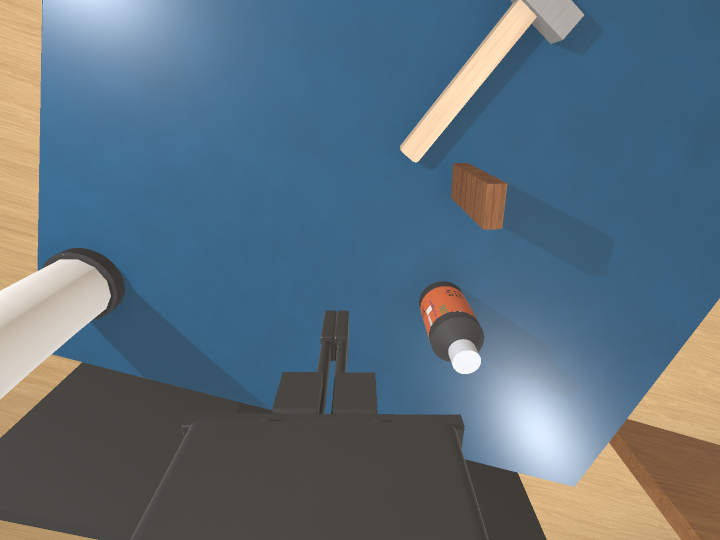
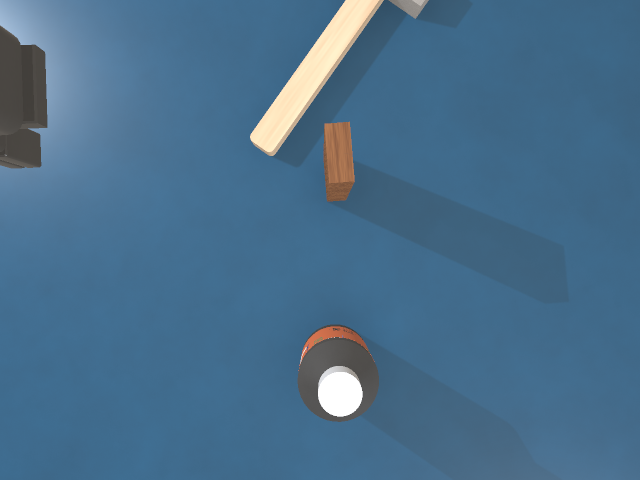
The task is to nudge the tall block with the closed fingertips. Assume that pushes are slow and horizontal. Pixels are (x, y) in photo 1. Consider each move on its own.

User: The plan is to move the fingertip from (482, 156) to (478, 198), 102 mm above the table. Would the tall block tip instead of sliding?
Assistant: Yes.

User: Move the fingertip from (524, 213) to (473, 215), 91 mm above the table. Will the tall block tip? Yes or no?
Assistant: Yes
